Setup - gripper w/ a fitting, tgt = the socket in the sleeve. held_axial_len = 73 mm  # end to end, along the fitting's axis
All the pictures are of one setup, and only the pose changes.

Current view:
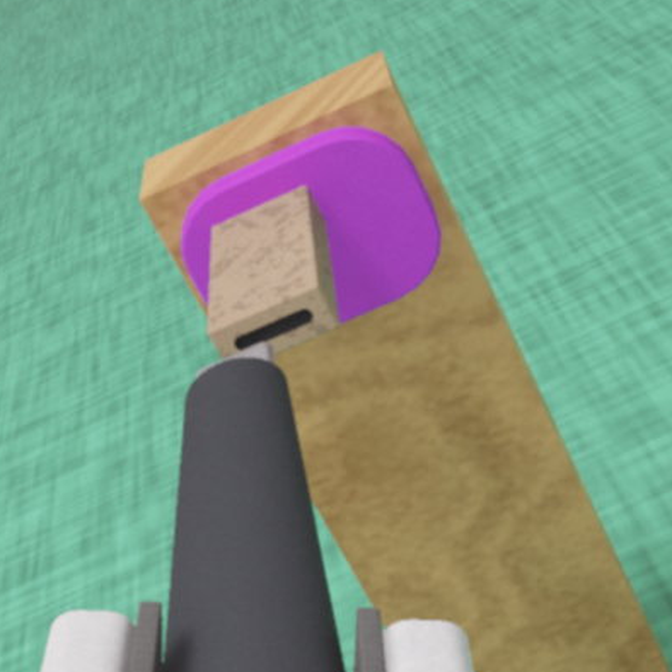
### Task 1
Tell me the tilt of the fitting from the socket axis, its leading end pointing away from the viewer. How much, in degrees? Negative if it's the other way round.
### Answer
-1.2
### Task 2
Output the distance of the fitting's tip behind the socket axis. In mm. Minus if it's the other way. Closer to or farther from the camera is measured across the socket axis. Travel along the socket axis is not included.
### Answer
2.5
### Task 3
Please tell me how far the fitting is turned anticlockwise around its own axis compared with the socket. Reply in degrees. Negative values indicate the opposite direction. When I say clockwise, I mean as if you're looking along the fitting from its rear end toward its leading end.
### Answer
0.4
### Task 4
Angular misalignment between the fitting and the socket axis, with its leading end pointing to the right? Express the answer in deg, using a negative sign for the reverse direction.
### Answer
-1.8

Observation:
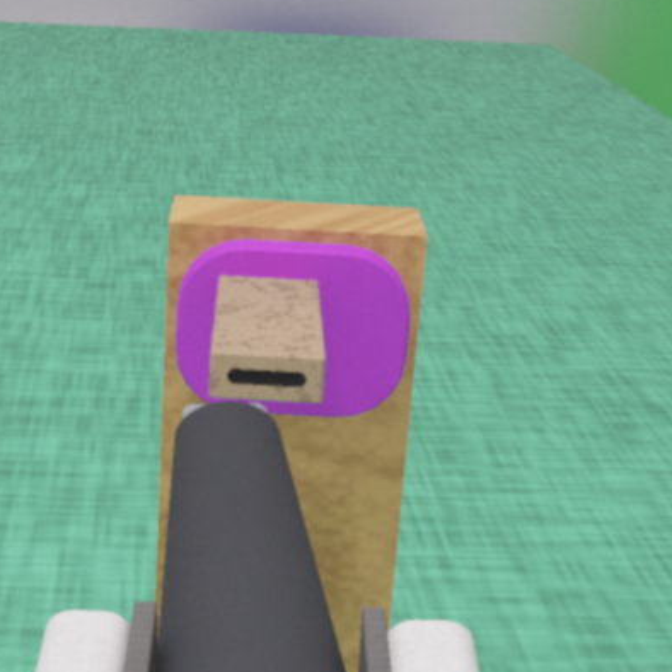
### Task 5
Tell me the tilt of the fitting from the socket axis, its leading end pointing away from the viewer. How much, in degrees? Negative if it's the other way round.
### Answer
-1.3
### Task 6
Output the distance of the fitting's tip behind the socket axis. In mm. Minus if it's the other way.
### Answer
-1.0
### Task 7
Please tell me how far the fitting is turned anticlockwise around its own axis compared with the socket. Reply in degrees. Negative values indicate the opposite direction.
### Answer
2.0
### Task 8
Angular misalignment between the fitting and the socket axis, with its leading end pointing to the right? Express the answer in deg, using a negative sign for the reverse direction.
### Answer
-4.3

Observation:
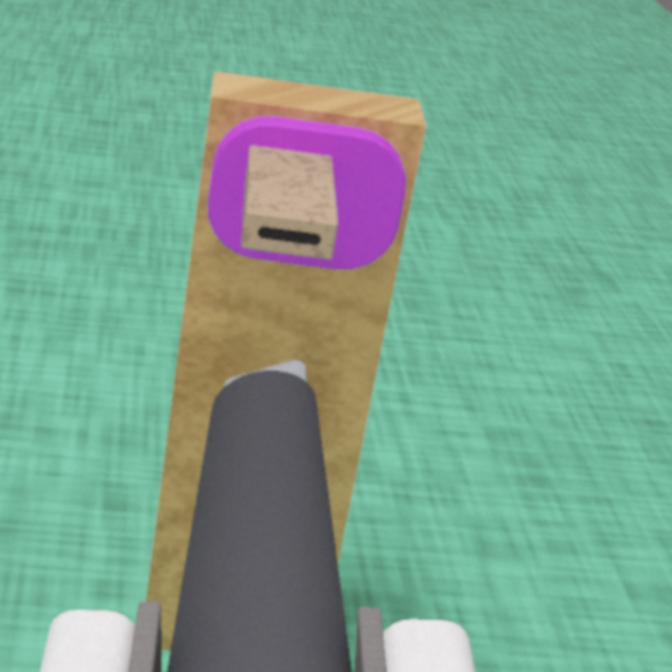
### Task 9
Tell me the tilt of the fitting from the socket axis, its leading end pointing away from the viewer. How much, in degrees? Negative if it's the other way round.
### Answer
0.0
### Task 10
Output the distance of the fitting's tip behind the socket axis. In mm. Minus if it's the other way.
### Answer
-8.3
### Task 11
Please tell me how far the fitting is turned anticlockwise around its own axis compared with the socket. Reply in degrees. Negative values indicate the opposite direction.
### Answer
26.1
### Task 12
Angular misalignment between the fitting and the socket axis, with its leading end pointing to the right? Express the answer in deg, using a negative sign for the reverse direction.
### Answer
0.0
